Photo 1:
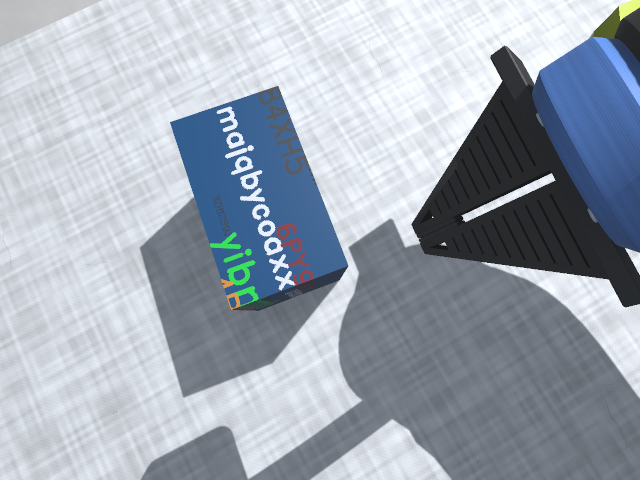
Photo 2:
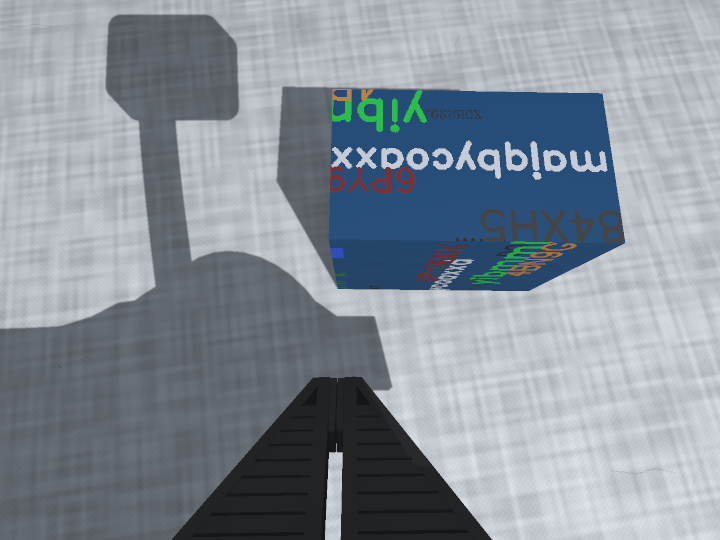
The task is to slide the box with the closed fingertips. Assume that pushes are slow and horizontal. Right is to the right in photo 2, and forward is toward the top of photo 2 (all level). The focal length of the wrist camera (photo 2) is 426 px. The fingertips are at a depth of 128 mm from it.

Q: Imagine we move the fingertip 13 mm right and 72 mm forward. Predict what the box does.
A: It slides, and turns clockwise by about 35° (seen from above).

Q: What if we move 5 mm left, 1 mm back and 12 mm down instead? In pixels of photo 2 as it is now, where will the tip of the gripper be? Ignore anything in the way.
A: (322, 390)
